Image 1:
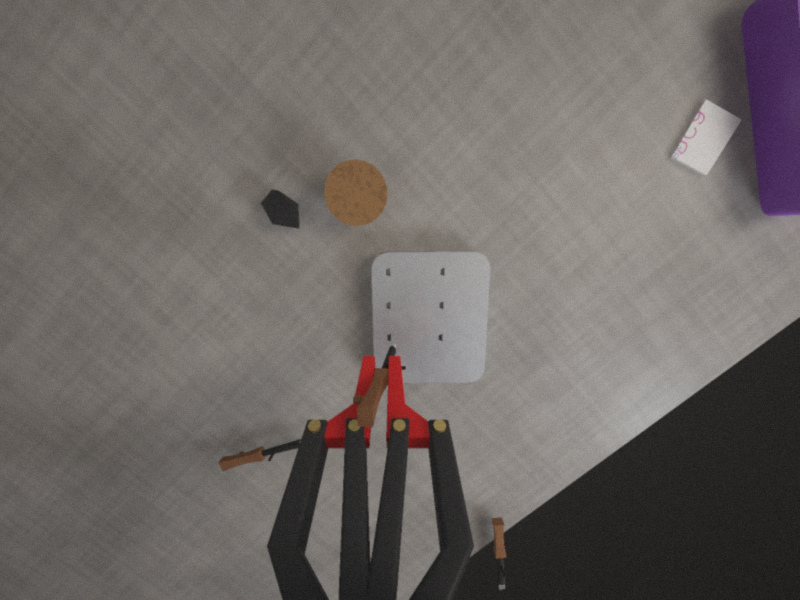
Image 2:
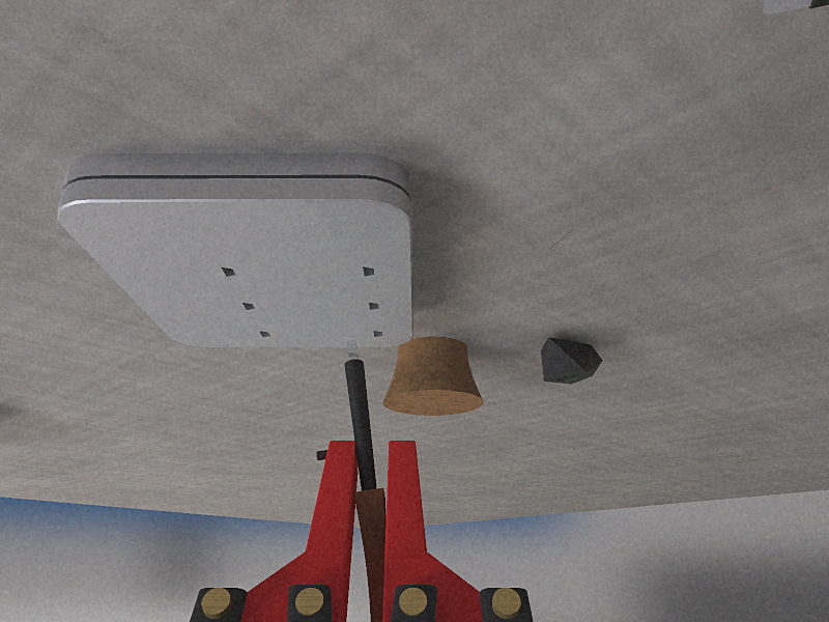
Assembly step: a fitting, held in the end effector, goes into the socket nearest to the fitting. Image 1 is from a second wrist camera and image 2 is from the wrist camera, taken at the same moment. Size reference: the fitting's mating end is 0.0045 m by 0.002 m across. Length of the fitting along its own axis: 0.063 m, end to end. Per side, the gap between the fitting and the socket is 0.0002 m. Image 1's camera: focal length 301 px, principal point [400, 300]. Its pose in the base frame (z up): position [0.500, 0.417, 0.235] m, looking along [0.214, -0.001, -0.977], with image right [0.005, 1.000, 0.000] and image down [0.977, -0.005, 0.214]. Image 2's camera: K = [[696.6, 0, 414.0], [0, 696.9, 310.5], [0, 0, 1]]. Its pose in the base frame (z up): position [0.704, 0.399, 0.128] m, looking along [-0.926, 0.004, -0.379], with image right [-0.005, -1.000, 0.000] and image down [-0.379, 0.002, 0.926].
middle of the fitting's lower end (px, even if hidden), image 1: [394, 346]
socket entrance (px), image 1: [389, 337]
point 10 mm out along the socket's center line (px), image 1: [388, 343]
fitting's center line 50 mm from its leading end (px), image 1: [373, 396]
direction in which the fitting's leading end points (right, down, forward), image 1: [0.15, -0.26, 0.95]
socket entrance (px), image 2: [368, 271]
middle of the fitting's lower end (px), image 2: [351, 340]
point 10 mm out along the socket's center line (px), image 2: [367, 312]
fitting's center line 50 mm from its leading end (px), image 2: [380, 583]
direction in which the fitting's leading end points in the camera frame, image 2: [-0.15, -0.90, 0.42]
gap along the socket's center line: 16.3 mm
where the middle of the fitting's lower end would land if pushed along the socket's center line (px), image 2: [353, 272]
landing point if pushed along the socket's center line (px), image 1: [394, 336]

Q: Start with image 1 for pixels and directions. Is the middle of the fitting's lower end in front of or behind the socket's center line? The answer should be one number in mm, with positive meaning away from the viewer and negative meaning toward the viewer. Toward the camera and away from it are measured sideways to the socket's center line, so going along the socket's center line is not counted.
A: -0.9

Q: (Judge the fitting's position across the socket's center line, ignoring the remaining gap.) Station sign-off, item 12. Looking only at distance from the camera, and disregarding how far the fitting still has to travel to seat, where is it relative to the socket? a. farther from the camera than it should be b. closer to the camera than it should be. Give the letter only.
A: b

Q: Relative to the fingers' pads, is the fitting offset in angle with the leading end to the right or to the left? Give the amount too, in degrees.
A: right, 8°

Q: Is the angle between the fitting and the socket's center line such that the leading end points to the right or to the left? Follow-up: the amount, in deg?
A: right, 8°

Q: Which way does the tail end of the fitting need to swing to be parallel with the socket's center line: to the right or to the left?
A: right

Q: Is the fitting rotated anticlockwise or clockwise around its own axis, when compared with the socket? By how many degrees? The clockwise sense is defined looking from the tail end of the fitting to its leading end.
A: Unclear from this view: somewhere between 16° clockwise and 13° anticlockwise. I'd look again from closer, or from another side.

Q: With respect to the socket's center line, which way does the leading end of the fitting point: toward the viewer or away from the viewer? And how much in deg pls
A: toward, 3°

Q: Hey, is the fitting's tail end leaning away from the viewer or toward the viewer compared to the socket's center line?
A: away
